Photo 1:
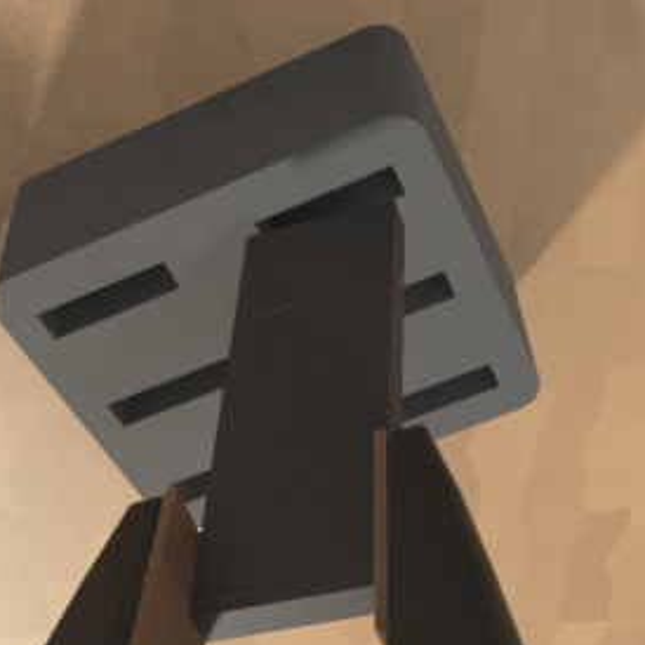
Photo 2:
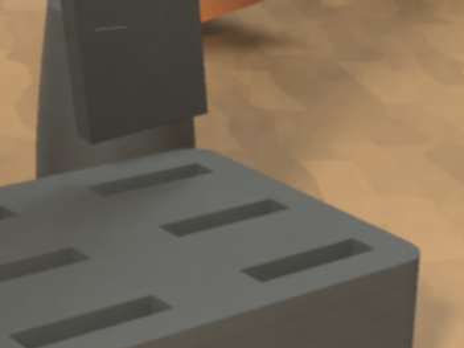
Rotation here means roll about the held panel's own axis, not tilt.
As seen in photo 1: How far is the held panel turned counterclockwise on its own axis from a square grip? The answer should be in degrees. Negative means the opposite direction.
0
